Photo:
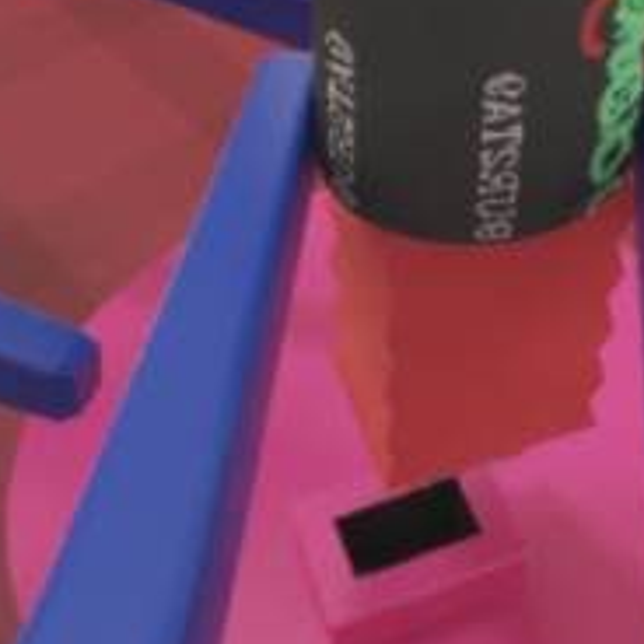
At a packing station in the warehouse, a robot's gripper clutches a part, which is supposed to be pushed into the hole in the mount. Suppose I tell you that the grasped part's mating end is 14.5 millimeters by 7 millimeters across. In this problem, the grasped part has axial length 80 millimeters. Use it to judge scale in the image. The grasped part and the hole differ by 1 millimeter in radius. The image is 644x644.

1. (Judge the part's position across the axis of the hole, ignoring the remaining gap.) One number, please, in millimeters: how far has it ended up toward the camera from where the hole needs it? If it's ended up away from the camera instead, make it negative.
-2.8 mm
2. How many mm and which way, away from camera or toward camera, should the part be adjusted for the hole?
2.8 mm toward the camera.
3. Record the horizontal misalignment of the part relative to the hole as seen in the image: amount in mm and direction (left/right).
6.4 mm right
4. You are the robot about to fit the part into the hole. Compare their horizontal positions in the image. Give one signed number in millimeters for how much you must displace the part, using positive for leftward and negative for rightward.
+6.4 mm
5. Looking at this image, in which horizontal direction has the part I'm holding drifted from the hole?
To the right.
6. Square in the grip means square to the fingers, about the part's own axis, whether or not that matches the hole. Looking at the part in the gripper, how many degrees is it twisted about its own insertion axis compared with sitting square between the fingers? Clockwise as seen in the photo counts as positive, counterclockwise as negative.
-25°
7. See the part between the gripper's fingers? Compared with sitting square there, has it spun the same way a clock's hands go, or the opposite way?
It has spun the opposite way to a clock's hands, by 25°.
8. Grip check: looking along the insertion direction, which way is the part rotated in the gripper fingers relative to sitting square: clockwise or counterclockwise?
Counterclockwise
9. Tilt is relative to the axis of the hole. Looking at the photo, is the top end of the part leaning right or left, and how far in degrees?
Right, 2°
